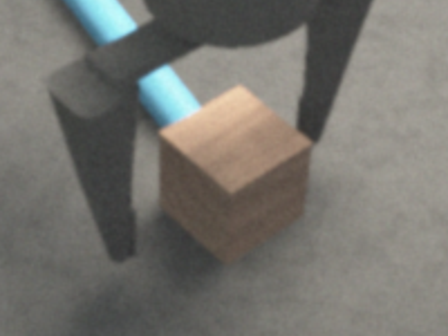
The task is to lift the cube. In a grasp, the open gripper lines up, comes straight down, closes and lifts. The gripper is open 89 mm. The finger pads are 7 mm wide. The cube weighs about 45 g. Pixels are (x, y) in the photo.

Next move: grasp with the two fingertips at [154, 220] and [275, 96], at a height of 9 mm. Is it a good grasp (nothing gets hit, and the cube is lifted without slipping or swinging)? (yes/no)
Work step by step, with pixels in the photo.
Way in: clear.
The fingers overlap it by 33 mm from their tips.
They meet a corner or a slope.
That's too steep for friction to hold.
Answer: no
